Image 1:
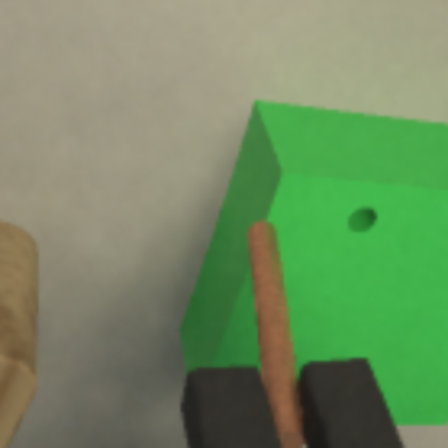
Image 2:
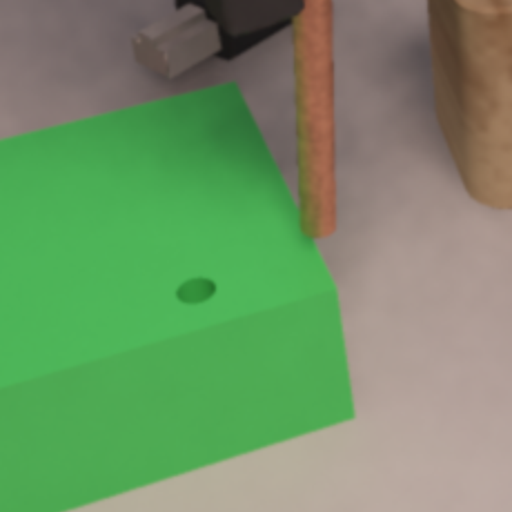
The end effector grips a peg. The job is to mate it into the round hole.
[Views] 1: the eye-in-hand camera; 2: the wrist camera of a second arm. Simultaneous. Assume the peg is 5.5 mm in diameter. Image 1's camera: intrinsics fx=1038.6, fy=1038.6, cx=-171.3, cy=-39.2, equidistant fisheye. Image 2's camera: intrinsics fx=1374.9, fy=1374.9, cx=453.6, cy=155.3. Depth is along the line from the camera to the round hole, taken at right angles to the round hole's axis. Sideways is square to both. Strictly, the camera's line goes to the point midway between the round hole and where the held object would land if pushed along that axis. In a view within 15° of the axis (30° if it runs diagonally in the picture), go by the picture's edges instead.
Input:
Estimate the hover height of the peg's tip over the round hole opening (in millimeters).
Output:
2 mm
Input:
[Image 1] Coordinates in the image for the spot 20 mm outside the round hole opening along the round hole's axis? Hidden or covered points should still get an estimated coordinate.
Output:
[391, 286]
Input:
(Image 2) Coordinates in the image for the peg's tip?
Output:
[318, 227]
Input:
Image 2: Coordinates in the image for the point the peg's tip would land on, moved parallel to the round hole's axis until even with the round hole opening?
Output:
[320, 239]
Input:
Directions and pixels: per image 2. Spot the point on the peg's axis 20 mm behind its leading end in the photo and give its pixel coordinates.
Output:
[315, 114]
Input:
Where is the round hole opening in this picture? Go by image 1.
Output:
[362, 220]
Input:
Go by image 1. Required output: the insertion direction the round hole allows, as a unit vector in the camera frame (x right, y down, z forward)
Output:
[0.17, -0.36, 0.92]
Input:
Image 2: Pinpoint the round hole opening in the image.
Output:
[196, 290]
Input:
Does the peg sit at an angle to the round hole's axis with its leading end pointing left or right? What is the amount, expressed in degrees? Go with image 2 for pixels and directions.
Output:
left, 6°
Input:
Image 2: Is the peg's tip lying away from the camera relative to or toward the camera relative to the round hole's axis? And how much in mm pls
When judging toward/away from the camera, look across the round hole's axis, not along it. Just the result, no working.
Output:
away, 6 mm
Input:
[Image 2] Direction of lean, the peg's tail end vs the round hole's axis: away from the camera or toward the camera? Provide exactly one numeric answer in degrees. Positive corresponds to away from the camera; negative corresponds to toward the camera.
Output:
2
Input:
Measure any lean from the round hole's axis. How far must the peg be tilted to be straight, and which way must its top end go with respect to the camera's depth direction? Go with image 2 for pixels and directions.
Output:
2 degrees, top end toward the camera
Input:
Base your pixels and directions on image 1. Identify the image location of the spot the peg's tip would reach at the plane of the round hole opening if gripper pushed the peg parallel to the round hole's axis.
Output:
[259, 225]
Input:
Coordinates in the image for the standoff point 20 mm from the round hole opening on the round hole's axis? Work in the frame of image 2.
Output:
[171, 182]
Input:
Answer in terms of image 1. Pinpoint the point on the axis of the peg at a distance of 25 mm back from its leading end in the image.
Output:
[273, 322]
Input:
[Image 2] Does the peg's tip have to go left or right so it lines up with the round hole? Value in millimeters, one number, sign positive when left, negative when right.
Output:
19
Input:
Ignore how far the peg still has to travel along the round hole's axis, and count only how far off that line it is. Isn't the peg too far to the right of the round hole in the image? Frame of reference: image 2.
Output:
Yes
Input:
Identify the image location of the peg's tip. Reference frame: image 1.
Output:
[261, 233]
